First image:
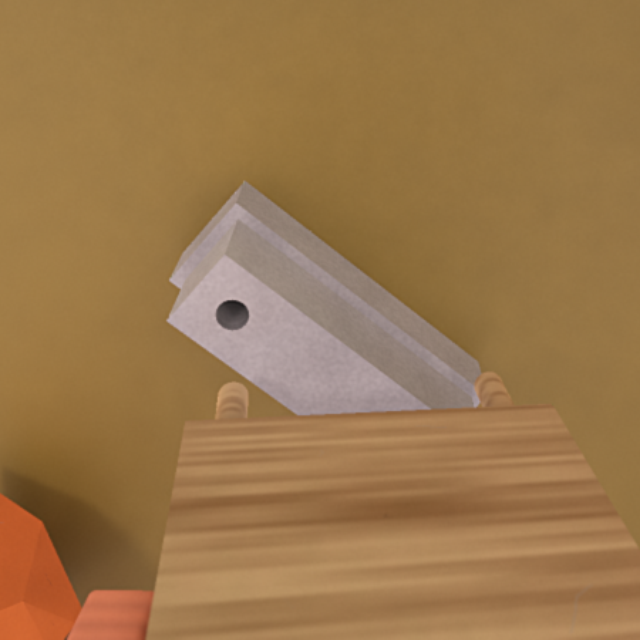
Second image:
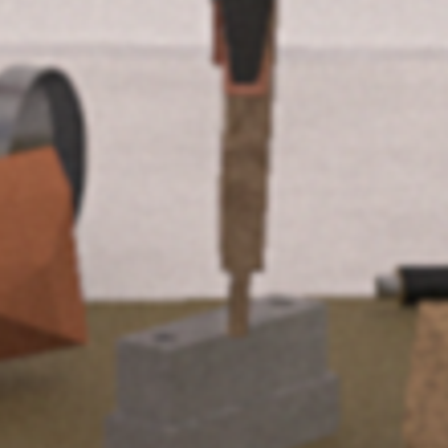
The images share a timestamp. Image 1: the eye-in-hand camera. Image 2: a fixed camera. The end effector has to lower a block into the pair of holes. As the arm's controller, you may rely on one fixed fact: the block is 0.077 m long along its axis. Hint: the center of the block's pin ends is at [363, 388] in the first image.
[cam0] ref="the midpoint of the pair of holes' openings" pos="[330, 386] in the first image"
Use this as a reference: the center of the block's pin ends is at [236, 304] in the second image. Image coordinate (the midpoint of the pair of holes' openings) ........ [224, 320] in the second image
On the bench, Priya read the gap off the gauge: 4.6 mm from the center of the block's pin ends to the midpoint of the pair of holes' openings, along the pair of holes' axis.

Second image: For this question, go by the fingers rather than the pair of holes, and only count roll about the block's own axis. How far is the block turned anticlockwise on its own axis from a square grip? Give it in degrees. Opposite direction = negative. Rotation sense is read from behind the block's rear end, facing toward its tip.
-1
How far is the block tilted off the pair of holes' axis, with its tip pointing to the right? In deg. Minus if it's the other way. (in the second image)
-3
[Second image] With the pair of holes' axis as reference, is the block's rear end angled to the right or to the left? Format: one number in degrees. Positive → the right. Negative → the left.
3
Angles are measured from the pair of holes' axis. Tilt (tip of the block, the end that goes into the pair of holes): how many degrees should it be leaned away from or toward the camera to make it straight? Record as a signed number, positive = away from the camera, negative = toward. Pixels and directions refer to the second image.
-5°
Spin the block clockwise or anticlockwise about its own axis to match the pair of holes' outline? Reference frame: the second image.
Clockwise
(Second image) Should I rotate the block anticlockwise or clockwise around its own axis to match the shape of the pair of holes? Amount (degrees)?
Clockwise, 39 degrees
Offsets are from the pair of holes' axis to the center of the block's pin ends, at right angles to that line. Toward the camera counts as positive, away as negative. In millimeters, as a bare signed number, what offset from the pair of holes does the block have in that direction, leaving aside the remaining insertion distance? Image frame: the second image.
5.2
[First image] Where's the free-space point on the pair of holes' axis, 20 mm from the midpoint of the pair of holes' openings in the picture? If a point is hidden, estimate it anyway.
[326, 460]
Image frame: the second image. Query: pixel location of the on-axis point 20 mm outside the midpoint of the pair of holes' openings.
[225, 226]
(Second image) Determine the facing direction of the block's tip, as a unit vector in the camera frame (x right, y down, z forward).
[-0.06, 0.90, 0.43]
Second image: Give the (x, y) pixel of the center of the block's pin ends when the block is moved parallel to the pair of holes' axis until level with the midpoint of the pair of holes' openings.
[236, 326]
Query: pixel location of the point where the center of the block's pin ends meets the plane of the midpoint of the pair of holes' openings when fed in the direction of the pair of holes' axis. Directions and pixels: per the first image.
[363, 373]
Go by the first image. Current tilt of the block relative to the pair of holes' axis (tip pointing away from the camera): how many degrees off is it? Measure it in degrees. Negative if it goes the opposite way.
3
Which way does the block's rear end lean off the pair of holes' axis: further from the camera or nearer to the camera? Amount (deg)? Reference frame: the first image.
Nearer, 3 degrees
